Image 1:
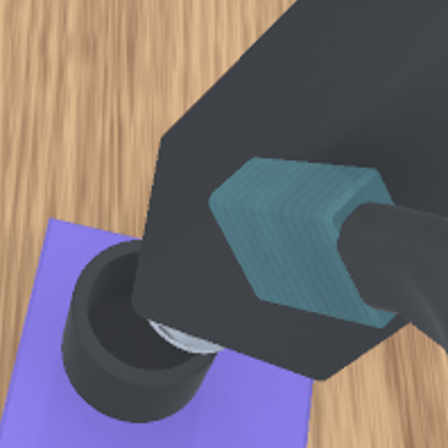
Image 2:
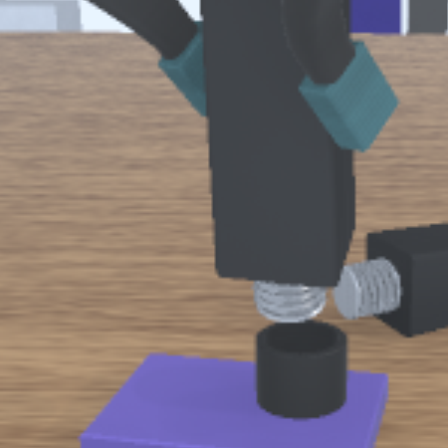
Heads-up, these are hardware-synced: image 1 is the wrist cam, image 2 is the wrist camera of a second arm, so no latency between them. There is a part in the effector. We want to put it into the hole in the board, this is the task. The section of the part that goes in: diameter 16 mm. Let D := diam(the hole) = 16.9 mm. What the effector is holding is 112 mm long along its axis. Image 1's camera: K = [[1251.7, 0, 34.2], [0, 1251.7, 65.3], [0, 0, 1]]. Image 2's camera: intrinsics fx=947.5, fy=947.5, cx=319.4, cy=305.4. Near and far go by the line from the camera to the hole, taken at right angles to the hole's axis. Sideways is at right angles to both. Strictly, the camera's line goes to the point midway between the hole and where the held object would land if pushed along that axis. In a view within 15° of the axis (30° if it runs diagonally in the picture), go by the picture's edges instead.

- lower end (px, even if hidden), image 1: (191, 295)
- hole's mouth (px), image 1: (149, 309)
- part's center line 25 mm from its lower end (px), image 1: (288, 213)
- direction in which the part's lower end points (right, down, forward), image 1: [-0.33, 0.51, 0.80]
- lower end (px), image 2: (290, 302)
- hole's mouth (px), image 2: (301, 337)
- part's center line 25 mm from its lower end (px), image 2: (286, 203)
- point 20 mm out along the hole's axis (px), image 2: (300, 253)
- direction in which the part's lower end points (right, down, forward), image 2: [0.01, 0.79, 0.61]
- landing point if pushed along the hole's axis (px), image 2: (290, 344)
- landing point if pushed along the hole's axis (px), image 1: (178, 326)
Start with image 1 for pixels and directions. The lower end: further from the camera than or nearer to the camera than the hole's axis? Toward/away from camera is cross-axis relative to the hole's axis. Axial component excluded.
nearer
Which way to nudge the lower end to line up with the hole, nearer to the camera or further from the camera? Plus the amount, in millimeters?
further, 0.6 mm
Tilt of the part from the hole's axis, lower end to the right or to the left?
left
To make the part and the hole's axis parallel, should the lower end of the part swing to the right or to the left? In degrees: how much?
right, 14°
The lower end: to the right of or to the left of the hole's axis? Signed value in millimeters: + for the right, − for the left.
4.3
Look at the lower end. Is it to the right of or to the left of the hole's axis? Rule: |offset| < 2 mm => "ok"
right
